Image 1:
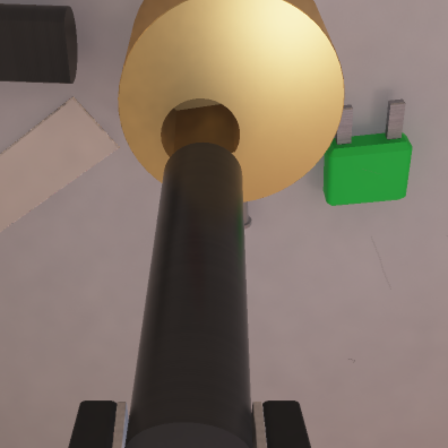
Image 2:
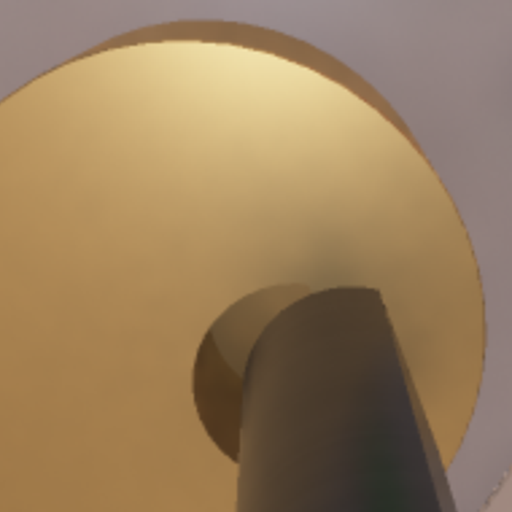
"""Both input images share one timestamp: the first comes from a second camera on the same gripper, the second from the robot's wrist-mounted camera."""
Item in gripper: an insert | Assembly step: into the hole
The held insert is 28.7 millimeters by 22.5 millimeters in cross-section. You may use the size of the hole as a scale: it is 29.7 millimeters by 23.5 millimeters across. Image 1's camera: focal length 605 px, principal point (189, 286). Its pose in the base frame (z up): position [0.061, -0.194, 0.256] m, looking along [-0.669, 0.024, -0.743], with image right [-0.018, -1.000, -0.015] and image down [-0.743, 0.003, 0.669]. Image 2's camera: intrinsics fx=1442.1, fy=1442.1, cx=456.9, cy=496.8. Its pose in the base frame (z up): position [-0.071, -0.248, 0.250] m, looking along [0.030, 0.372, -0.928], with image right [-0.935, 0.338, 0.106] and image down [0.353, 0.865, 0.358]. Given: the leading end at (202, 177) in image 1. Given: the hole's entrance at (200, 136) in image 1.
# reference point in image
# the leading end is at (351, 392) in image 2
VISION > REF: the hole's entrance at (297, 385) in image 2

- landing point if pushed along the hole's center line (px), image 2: (347, 359)
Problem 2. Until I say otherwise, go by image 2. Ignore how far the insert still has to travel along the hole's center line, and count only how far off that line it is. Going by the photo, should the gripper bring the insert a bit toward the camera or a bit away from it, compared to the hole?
A bit away from the camera, 3 mm.
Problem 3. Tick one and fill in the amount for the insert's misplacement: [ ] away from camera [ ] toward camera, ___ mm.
Toward camera, 3 mm
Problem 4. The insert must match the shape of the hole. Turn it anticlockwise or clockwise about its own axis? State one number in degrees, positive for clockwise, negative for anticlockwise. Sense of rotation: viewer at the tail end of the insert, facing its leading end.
-9
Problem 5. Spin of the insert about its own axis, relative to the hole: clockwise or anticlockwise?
clockwise
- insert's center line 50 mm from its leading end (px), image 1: (198, 267)
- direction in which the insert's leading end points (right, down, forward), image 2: [-0.12, -0.38, 0.92]
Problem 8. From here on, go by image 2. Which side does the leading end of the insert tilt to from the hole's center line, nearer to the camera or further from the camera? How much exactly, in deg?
nearer, 1°
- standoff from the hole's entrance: 16 mm
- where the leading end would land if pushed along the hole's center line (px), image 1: (202, 155)
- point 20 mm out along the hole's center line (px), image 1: (200, 163)
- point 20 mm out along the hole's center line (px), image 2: (297, 429)
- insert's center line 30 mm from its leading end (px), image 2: (365, 475)
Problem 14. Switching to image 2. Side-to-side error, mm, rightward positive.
7 mm
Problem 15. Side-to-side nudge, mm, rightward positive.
-7 mm
